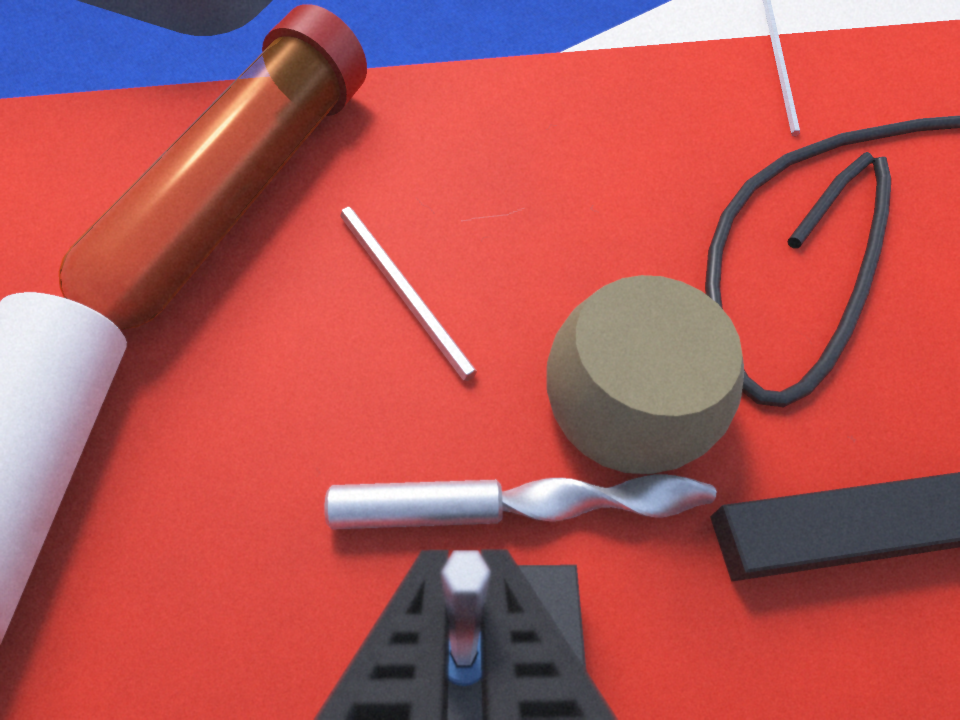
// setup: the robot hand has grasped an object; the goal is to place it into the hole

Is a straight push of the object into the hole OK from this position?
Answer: Yes. It's lined up and straight, so slide it straight in.
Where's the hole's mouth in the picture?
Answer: (464, 653)
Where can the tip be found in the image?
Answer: (464, 653)
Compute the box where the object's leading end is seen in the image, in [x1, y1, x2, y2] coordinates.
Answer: [452, 641, 475, 665]
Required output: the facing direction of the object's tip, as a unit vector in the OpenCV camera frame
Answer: [-0.02, 0.50, 0.86]
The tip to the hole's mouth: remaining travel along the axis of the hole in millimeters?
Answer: Unclear from nearly end-on: probably 0 to 4 mm. A look from the side would help.
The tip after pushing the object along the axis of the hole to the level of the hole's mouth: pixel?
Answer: (464, 653)
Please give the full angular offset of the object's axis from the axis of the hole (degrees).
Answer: 0.5 degrees
